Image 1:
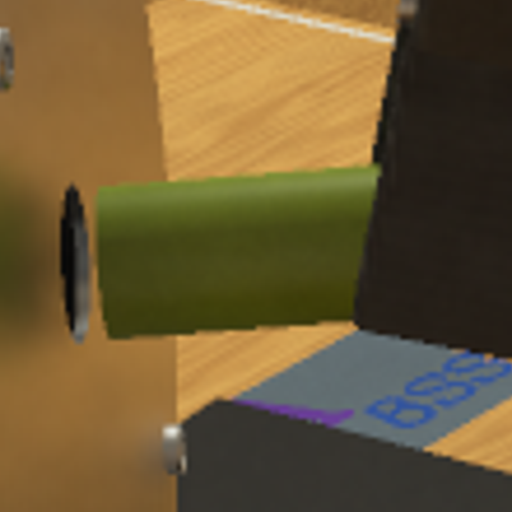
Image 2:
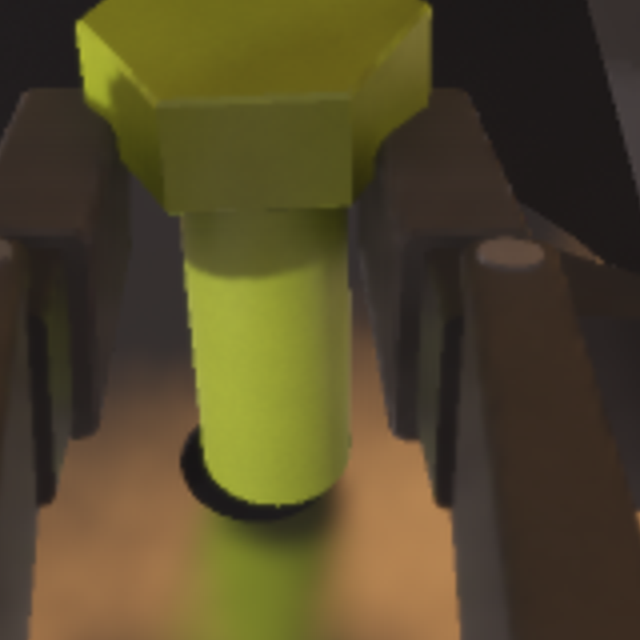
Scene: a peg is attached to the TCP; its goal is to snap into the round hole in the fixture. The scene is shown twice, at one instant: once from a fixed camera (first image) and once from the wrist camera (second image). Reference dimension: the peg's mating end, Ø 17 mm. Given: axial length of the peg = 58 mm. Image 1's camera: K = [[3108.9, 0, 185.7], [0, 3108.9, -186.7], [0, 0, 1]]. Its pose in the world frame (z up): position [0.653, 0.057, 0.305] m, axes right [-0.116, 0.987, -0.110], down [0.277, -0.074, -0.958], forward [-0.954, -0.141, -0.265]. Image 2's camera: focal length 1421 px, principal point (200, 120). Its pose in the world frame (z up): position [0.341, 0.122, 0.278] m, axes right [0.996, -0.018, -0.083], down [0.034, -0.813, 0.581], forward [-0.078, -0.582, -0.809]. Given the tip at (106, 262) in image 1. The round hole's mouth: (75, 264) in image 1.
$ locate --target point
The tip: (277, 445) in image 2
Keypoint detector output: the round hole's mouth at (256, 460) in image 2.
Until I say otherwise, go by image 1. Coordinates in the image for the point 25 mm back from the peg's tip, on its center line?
(330, 245)
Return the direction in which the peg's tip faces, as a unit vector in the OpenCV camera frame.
[-0.99, 0.09, 0.09]
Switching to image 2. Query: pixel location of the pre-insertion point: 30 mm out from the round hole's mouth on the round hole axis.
(257, 268)
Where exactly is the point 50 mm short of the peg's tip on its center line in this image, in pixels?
(256, 87)
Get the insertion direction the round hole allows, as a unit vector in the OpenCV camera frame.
[0.02, 0.81, 0.58]
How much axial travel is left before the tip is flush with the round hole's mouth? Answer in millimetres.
3.9 mm
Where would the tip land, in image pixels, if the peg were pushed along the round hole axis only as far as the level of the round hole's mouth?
(276, 468)
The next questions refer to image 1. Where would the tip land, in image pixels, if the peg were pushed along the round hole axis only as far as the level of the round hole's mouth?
(71, 264)
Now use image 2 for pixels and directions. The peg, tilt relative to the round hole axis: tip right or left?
Right
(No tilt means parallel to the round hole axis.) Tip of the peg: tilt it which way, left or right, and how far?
3.1° to the left
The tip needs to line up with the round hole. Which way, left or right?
Left
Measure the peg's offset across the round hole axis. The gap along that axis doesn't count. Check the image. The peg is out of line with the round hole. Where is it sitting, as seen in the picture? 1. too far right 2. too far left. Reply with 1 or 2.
1
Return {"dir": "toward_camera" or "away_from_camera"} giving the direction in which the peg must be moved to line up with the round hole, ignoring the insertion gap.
{"dir": "away_from_camera"}
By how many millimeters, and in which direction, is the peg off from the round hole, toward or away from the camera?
1.1 mm toward the camera
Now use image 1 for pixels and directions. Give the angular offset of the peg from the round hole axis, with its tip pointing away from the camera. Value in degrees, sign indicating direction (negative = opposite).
-2.8
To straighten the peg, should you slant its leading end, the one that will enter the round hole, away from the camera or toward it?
away
